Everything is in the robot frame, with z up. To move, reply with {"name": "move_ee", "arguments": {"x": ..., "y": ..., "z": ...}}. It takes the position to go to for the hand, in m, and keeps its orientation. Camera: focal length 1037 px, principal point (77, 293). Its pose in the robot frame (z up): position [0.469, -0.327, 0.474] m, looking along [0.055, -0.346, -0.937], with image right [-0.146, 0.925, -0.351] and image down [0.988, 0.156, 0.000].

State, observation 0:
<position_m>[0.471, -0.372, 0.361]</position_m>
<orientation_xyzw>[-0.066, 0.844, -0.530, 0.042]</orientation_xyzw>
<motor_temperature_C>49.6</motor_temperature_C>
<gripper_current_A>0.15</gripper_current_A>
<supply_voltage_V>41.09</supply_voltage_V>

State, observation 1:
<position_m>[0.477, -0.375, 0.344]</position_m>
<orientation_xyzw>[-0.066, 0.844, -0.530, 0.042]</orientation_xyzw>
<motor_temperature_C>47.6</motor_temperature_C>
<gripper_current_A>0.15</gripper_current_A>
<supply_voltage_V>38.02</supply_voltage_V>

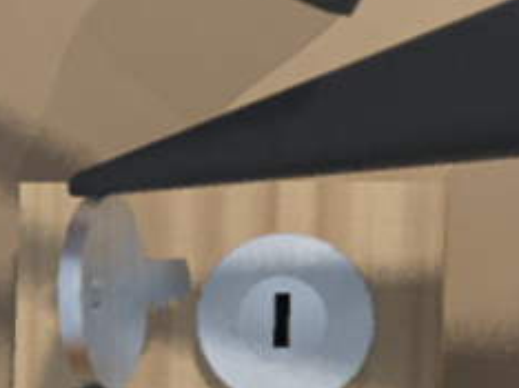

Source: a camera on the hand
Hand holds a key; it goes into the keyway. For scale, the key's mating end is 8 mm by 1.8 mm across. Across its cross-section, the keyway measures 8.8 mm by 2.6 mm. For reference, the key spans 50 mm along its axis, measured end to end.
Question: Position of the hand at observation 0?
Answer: [0.471, -0.372, 0.361]
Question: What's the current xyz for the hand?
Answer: [0.477, -0.375, 0.344]
